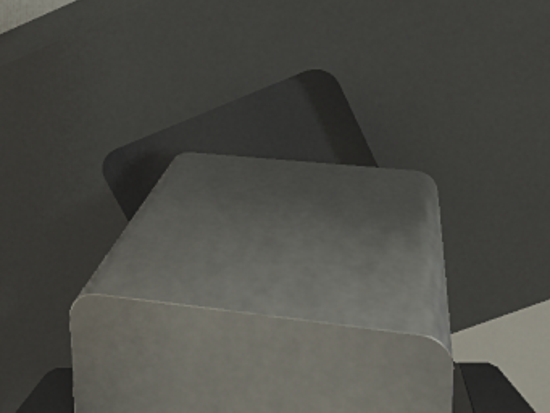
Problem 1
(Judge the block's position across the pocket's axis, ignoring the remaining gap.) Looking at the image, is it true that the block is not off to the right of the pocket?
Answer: No
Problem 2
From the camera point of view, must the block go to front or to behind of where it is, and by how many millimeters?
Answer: To front, 3.0 mm
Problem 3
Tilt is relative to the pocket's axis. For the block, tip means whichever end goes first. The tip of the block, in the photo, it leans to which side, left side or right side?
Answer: right
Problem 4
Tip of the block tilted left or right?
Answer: Right
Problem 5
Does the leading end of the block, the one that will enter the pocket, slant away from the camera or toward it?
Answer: away
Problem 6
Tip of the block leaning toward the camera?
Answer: No
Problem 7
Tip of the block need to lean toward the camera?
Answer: Yes
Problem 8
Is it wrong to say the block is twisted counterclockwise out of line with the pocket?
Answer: Yes
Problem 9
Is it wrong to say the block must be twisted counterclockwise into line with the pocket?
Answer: No
